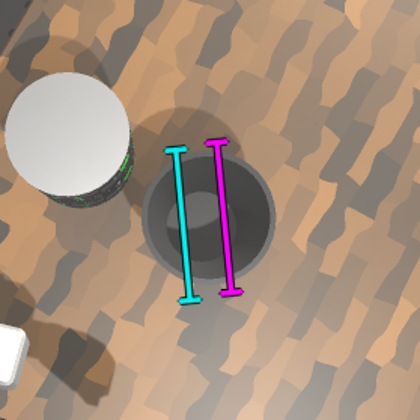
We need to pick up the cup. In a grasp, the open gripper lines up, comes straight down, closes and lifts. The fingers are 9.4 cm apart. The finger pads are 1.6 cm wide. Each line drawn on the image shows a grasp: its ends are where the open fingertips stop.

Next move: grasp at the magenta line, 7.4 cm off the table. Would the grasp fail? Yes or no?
No
